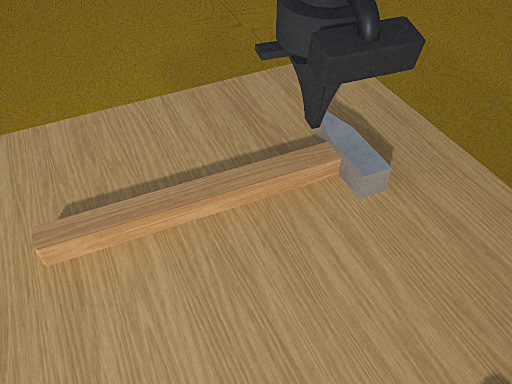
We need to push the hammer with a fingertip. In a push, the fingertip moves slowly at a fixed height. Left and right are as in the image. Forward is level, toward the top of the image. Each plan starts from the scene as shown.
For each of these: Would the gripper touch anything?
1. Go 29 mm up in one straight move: No
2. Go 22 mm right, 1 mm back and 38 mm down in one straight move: Yes
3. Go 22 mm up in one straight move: No
